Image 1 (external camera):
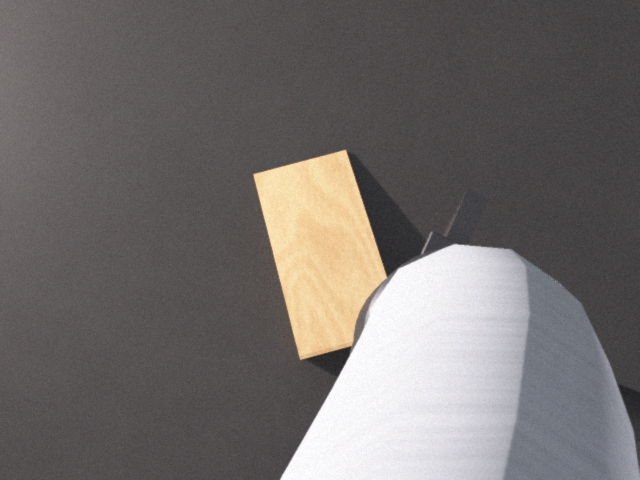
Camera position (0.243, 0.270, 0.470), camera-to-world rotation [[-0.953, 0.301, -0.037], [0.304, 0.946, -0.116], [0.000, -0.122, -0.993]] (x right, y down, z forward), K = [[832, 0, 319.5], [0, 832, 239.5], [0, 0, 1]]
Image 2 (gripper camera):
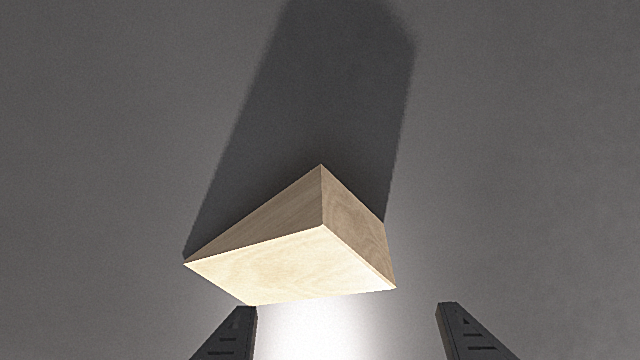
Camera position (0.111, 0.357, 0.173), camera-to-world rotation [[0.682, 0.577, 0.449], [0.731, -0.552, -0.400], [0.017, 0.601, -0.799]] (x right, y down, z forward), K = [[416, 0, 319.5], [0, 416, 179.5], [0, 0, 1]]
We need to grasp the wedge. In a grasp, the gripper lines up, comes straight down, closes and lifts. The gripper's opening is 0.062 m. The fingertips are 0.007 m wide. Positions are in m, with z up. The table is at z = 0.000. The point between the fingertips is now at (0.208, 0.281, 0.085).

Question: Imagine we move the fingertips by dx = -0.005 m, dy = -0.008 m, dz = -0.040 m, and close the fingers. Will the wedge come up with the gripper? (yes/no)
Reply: no

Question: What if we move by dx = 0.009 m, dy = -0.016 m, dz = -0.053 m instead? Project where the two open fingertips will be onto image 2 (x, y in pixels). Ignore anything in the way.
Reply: (261, 238) and (392, 236)

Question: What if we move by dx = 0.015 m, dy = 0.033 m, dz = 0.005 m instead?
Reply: (360, 300) and (552, 297)

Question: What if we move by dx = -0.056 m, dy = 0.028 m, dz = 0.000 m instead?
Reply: (167, 170) and (407, 166)

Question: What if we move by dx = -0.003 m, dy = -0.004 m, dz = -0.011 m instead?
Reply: (247, 287) and (416, 284)
